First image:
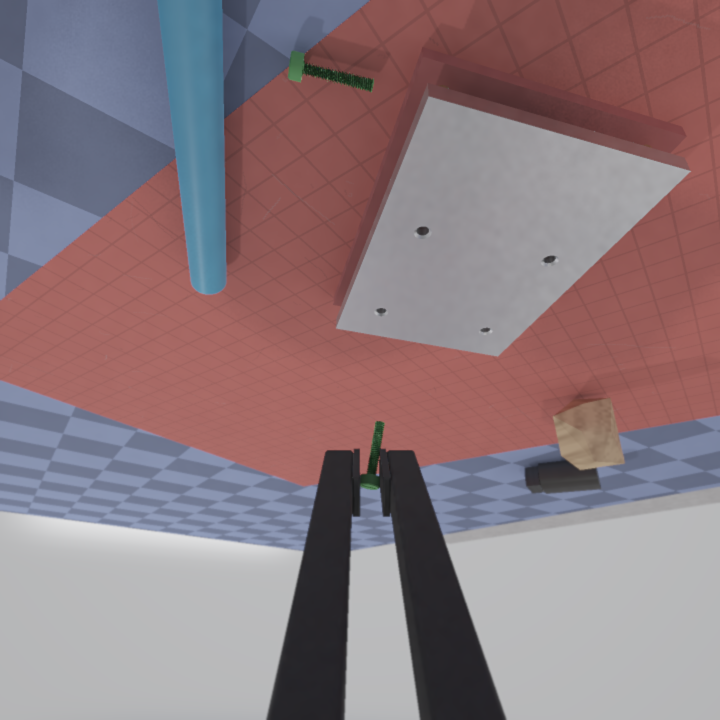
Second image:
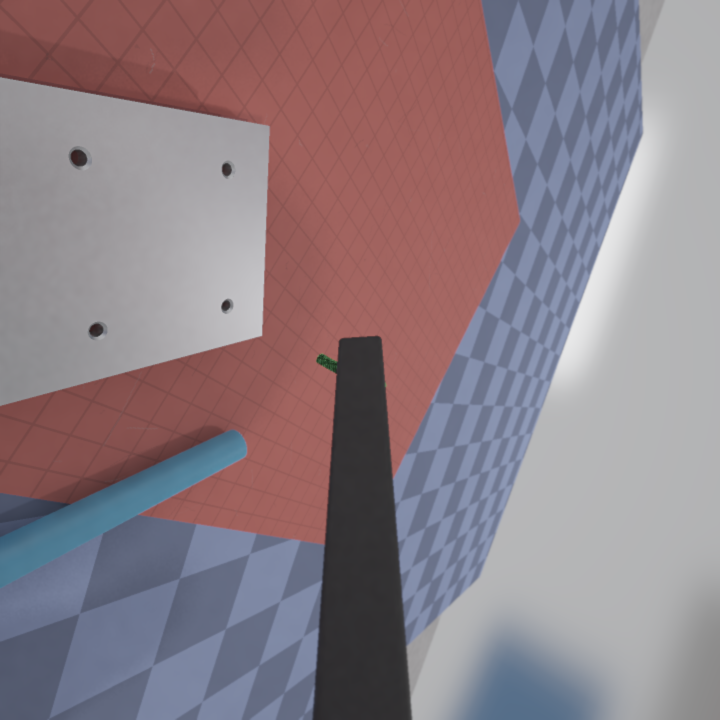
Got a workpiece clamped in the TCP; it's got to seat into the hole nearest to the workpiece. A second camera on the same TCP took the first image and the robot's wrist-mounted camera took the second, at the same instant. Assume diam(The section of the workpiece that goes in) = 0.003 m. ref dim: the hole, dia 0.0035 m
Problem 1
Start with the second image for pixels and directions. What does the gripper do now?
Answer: Swing the workpiece's back end 6 degrees up in the image and 5 degrees toward the camera, pivoting on its tip. Move the workpiece 4.0 mm up in the image and 4.6 mm away from the camera. Then push it straight in.
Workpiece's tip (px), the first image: [380, 422]
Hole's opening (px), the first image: [381, 312]
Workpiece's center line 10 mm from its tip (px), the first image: [374, 455]
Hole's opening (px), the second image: [227, 306]
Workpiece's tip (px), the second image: [319, 358]
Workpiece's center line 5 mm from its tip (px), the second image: [334, 366]
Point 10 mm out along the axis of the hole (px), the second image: [248, 314]
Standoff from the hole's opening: 43.9 mm
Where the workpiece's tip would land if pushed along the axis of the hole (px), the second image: [211, 313]
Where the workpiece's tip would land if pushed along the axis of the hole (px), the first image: [382, 301]
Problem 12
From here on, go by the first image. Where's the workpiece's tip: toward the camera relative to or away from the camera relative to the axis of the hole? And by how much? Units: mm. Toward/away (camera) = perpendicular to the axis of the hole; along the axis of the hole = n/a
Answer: 6.1 mm toward
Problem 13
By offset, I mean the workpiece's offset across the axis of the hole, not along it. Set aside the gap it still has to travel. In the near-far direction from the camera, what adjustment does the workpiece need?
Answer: Move it farther from the camera.
